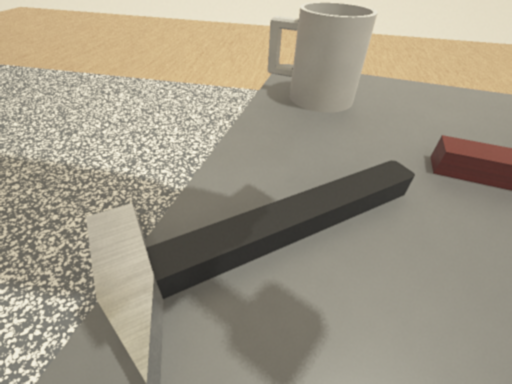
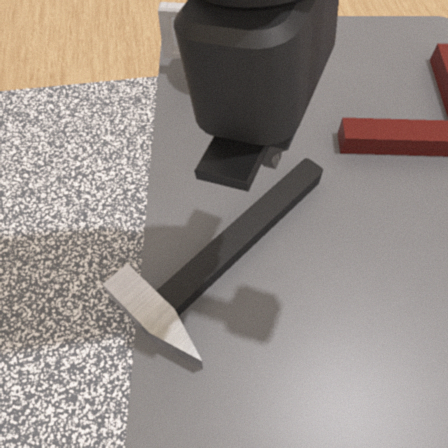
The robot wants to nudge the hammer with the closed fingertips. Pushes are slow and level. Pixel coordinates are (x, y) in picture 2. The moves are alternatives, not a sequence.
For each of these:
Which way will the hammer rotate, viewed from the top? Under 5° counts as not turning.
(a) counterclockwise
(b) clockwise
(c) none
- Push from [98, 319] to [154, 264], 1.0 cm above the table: b
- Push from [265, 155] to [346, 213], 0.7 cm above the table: b
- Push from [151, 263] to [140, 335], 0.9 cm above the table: a
